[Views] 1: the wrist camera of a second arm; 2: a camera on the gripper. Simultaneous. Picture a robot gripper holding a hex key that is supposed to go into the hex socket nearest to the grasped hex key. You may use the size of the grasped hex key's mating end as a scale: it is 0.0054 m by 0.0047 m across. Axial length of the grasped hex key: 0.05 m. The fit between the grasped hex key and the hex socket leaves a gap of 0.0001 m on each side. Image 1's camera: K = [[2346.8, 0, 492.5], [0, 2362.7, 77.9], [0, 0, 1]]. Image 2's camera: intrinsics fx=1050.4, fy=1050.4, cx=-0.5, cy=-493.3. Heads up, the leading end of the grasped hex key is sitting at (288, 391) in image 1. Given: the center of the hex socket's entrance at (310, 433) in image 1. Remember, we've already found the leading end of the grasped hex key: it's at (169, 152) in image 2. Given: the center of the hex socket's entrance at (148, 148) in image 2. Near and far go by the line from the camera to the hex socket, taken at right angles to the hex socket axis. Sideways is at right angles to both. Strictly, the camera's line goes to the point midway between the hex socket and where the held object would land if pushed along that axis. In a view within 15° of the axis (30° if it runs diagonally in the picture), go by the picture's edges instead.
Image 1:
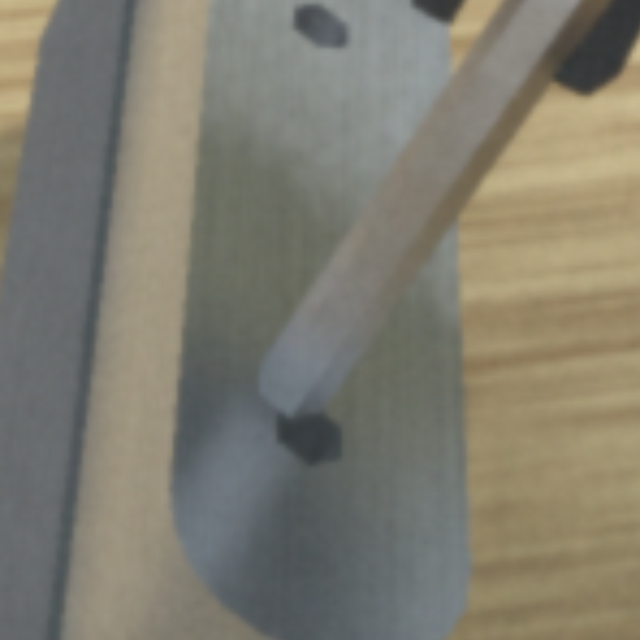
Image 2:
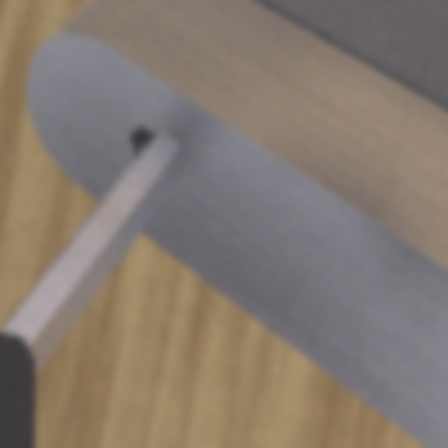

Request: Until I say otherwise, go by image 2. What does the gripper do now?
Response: Move the hex key 2.1 mm left and 2.6 mm away from the camera. Then slide it straight in.
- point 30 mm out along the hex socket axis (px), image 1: (502, 144)
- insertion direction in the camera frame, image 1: [-0.44, 0.69, 0.58]
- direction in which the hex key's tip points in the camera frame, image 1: [-0.46, 0.67, 0.59]
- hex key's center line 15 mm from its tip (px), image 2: (103, 238)
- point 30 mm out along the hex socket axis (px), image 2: (5, 334)
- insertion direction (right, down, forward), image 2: [0.59, -0.13, 0.80]
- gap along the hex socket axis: 0.6 mm
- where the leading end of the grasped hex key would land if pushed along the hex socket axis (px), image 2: (171, 149)
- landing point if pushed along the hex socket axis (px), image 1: (285, 396)
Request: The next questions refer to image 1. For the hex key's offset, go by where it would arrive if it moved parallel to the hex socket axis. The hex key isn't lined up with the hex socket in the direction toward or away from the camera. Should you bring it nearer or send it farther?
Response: Nearer
